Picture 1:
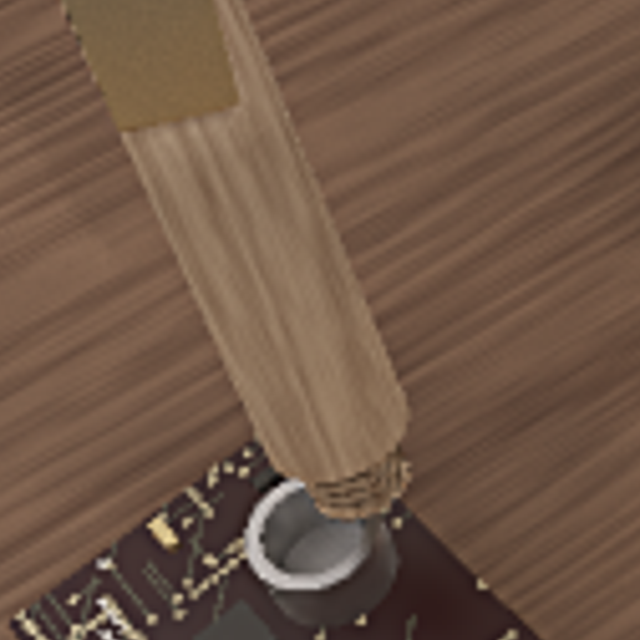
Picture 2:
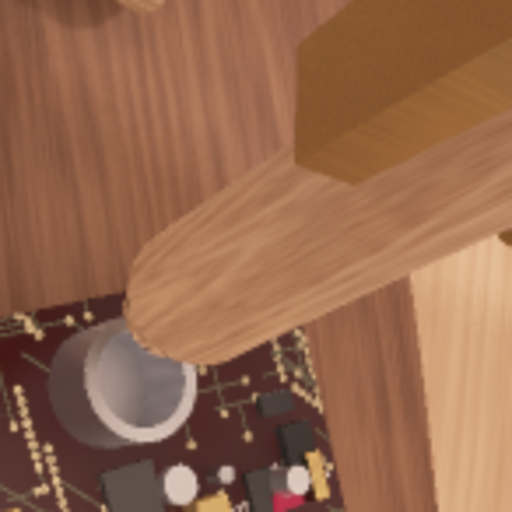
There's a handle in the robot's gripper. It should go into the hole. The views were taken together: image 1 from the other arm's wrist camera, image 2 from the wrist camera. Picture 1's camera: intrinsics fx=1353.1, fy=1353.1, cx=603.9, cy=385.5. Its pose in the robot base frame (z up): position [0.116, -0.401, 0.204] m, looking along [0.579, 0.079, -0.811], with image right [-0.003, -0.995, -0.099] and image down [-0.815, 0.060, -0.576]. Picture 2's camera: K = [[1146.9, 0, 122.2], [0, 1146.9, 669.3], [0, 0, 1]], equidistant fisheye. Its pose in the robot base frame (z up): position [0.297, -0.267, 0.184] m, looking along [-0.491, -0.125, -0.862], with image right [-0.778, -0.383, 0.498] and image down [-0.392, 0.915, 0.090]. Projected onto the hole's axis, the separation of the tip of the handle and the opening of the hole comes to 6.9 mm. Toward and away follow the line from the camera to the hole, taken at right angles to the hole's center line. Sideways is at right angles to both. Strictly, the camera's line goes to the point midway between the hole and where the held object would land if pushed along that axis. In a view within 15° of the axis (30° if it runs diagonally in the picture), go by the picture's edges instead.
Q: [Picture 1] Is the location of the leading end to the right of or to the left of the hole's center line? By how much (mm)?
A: 9.9 mm right
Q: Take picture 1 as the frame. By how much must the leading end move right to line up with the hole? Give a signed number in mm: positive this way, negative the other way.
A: -9.9
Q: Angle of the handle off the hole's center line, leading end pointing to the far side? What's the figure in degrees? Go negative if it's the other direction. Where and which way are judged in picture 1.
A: -12
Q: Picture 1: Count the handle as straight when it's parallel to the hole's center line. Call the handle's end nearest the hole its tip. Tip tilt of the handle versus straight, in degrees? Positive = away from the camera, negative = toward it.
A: -12°
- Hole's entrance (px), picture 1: (312, 529)
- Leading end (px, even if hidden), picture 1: (361, 483)
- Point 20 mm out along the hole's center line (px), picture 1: (275, 462)
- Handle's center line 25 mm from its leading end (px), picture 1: (311, 367)
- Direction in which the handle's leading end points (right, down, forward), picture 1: [0.17, 0.72, 0.68]
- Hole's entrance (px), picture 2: (142, 377)
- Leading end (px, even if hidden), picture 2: (168, 312)
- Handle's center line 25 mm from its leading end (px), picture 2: (230, 275)
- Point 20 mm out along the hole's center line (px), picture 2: (210, 361)
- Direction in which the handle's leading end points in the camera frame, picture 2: [-0.31, -0.08, 0.95]
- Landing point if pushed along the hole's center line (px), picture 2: (146, 319)
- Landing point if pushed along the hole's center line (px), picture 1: (371, 506)
